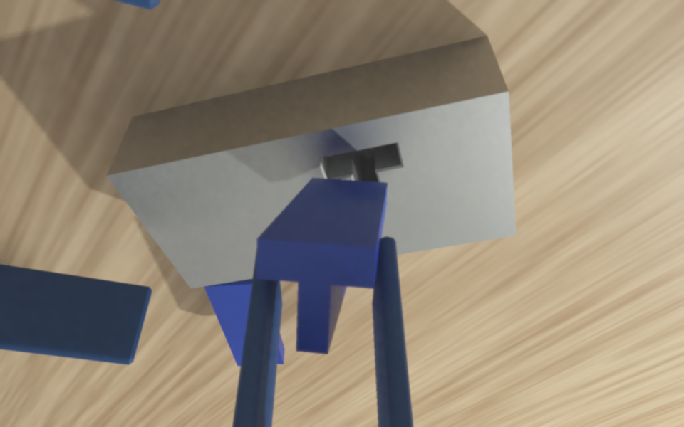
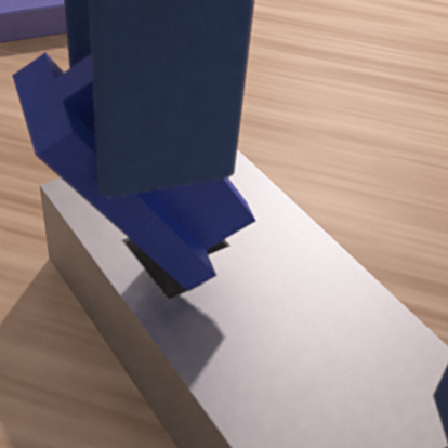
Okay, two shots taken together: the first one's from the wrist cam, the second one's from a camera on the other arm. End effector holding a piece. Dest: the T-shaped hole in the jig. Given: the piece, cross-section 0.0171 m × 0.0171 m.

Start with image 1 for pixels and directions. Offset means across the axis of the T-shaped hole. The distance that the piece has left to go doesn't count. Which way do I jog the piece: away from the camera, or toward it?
toward

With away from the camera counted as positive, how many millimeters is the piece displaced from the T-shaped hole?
3.9 mm

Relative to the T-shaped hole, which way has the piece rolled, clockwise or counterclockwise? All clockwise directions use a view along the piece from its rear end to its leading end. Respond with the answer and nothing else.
Clockwise

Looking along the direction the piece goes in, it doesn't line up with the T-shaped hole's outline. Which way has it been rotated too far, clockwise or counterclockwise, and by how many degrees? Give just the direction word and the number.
clockwise 15

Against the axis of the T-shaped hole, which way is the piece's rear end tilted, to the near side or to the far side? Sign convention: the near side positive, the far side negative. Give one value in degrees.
32

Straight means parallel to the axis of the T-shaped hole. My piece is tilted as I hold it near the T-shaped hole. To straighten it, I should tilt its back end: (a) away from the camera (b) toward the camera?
a

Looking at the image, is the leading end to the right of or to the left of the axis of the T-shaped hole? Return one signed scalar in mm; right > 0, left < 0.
-4.4

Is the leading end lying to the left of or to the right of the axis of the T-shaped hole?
Left
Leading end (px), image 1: [347, 216]
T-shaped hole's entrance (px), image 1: [365, 180]
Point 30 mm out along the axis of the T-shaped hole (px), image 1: [371, 283]
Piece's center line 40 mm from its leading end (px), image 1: [322, 278]
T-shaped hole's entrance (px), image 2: [183, 252]
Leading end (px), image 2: [212, 234]
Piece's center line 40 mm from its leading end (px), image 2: [104, 115]
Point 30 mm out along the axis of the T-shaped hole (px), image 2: [191, 128]
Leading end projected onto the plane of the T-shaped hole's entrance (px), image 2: [210, 263]
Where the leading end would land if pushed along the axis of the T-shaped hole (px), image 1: [347, 192]

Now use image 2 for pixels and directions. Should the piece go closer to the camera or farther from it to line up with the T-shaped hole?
Farther

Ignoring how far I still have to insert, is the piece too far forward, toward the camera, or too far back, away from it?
It's too far forward.
